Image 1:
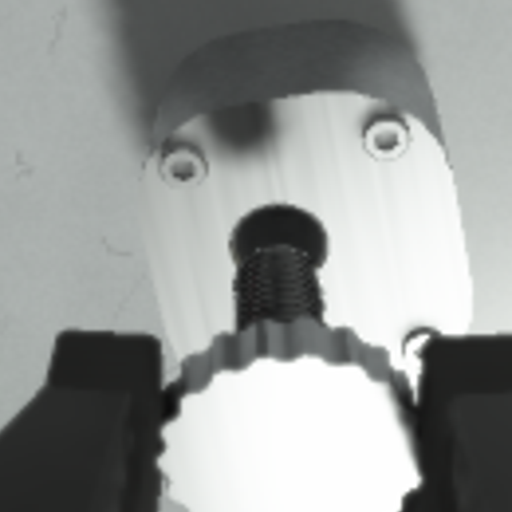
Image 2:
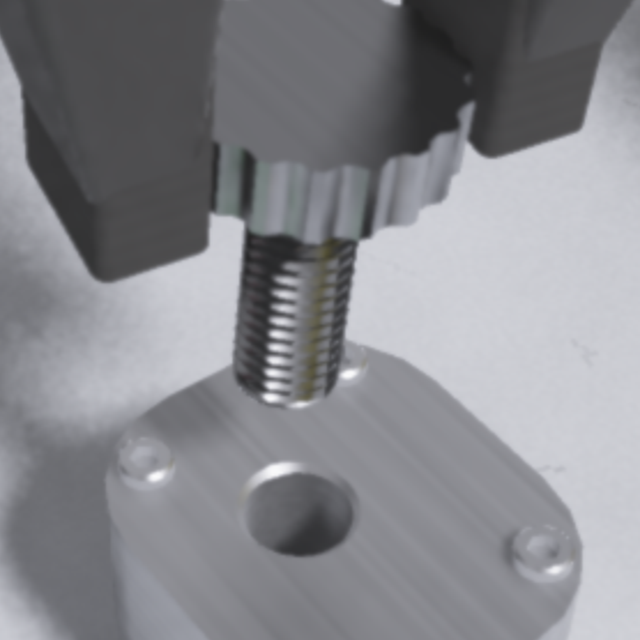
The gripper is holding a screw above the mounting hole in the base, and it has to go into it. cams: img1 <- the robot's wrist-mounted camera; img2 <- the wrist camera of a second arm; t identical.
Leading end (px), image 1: x=277, y=280
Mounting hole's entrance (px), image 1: x=279, y=245
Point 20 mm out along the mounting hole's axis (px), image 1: x=276, y=351
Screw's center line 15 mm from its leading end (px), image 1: x=285, y=372
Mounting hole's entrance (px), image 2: x=298, y=509
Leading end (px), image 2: x=284, y=372
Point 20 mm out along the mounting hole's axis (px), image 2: x=306, y=322
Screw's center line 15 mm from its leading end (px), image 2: x=303, y=217
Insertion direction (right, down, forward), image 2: [0.05, 0.67, 0.74]
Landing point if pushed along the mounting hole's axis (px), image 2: x=281, y=483
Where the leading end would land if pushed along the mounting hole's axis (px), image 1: x=279, y=219
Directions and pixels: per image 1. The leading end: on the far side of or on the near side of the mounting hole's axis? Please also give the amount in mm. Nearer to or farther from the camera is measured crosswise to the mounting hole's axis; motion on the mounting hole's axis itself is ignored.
3 mm to the near side
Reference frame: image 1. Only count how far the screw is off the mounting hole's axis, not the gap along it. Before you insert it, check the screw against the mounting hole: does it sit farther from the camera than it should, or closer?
Closer
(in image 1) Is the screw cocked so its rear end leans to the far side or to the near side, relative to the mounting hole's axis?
Far side
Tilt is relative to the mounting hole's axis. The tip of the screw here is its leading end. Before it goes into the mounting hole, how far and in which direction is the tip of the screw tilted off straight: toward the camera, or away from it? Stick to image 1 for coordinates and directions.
1.7° toward the camera
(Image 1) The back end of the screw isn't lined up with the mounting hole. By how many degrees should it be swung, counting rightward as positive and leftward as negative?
-3.0°
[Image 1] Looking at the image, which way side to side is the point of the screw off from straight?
Left
